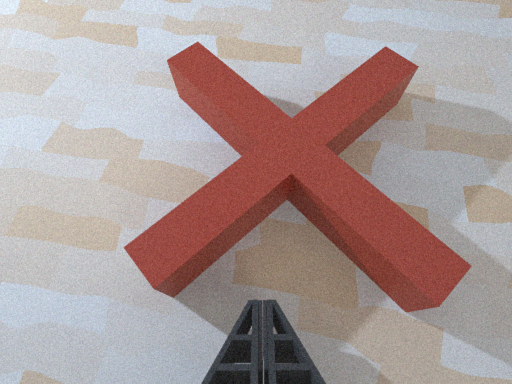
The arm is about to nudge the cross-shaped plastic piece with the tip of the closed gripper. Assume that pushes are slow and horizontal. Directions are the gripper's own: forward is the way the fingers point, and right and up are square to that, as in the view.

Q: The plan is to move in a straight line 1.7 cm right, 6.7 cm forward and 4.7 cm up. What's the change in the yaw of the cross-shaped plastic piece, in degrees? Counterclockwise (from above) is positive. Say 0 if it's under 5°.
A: 0

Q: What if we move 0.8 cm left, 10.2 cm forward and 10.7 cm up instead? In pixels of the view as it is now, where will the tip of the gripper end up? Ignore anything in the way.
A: (244, 12)
